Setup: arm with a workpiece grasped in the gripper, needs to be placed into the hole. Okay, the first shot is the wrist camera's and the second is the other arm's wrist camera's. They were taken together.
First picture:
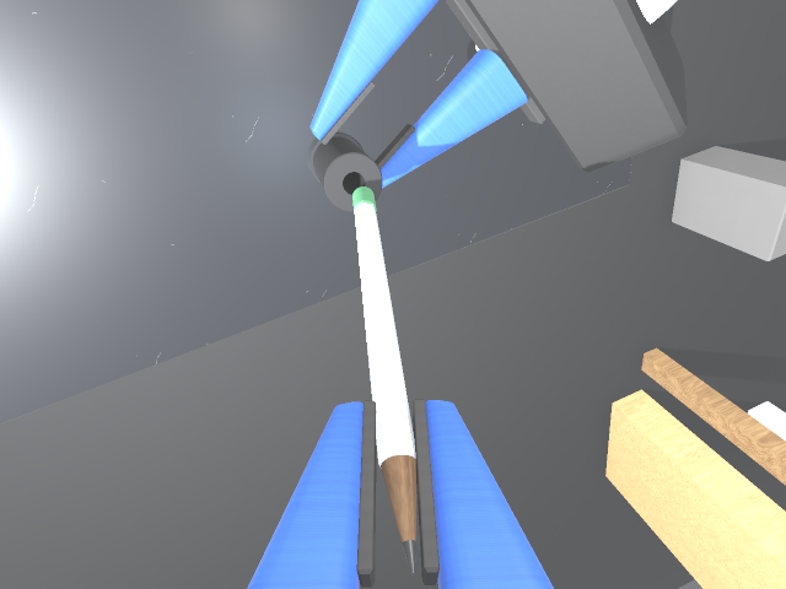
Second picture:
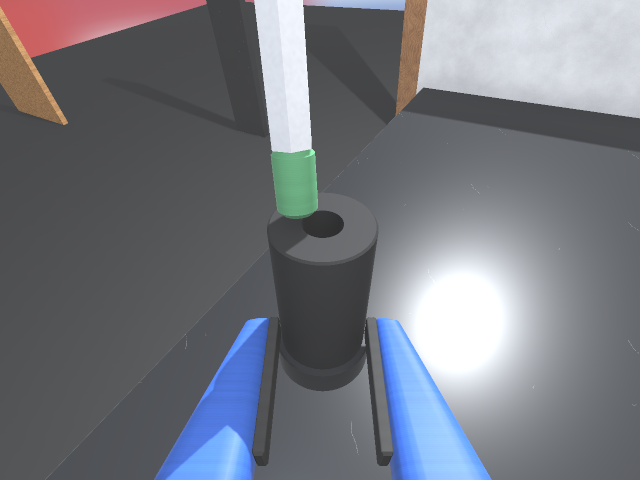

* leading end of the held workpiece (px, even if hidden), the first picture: x=363, y=195
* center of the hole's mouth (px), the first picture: x=354, y=183
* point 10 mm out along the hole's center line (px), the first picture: x=359, y=191
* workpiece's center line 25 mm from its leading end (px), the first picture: x=368, y=234
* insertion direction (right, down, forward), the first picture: [-0.27, -0.48, 0.84]
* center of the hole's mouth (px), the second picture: x=322, y=223
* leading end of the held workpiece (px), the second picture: x=298, y=212
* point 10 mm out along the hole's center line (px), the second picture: x=322, y=176
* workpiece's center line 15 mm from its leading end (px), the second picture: x=290, y=125
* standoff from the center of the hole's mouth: 1.9 mm
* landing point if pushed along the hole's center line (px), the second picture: x=298, y=221
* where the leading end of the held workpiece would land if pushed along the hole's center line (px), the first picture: x=361, y=193
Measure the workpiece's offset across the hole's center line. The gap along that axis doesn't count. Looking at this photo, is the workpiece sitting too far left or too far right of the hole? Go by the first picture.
It's sitting too far right.
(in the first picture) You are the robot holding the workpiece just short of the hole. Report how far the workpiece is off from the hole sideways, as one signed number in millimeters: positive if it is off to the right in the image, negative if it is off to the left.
+2.6 mm
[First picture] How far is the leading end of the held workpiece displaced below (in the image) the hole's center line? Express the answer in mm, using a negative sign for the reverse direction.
3.6
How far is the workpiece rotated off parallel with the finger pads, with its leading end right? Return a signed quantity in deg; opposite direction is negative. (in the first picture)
-6
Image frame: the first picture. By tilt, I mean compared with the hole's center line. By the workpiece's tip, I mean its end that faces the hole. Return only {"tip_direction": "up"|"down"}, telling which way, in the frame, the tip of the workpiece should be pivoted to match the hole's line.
{"tip_direction": "down"}
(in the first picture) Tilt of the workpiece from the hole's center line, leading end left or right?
right
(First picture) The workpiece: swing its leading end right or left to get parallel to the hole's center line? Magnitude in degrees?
8° left
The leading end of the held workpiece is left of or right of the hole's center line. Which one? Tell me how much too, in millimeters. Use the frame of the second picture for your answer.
4.4 mm left
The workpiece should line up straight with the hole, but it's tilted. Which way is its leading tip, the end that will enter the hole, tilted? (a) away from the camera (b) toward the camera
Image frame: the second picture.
b
